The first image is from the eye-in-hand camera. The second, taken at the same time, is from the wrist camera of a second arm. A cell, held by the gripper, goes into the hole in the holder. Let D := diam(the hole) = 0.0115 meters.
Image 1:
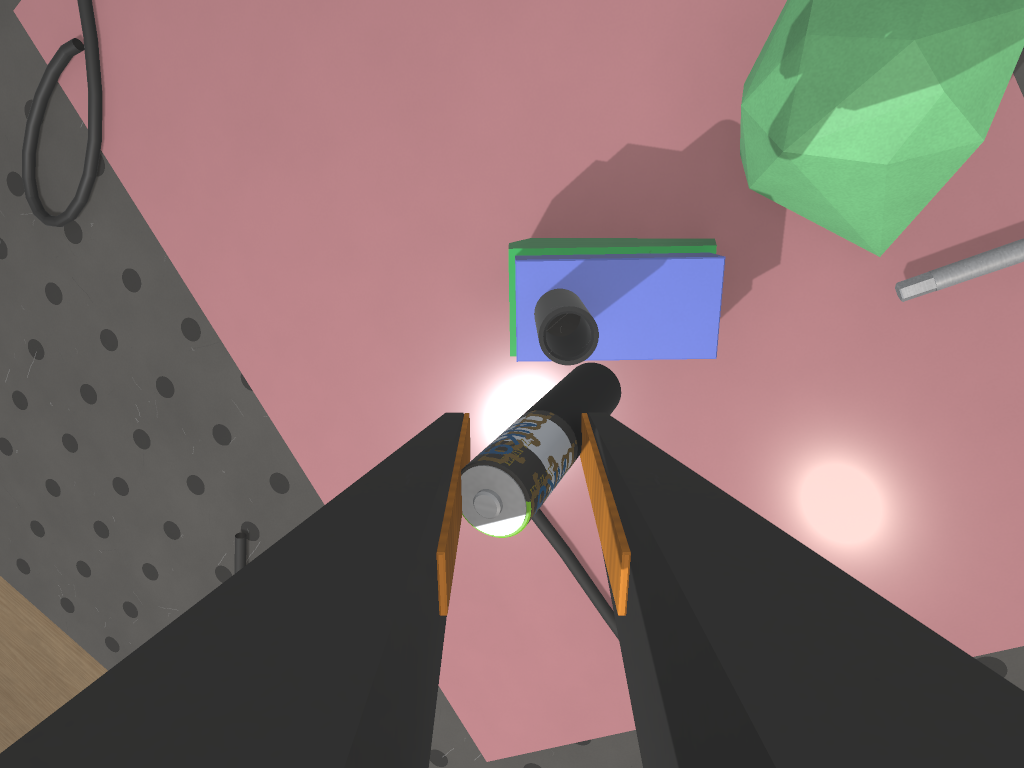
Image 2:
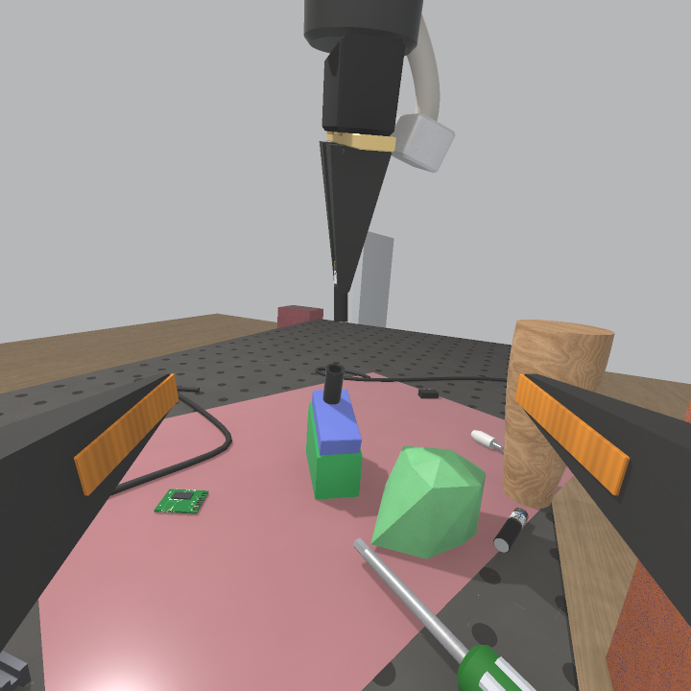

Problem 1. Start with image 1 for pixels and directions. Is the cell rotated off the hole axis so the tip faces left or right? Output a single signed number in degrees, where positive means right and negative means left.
+23.9
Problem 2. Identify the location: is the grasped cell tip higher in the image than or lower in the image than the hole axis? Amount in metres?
lower, 0.0006 m
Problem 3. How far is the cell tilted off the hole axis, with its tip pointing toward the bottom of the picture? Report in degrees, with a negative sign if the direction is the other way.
-2.2
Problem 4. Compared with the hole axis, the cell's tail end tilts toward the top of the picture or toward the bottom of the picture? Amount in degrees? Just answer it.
down, 2.2°
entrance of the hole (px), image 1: (568, 336)
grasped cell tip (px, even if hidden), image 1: (593, 389)
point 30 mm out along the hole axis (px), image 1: (581, 367)
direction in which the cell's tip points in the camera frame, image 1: [0.41, -0.30, 0.86]
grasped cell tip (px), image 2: (340, 321)
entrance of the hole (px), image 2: (335, 368)
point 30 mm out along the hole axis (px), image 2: (339, 336)
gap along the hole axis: 0.0428 m
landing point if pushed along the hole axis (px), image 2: (334, 369)
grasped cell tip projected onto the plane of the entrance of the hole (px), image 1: (572, 338)
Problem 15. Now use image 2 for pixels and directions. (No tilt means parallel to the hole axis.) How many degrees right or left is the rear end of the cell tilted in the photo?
6.9° left.
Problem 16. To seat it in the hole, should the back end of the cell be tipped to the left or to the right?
right
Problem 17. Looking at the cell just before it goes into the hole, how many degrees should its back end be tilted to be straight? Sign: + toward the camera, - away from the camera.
+23.0°
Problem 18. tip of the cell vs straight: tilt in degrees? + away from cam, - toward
-23.0°
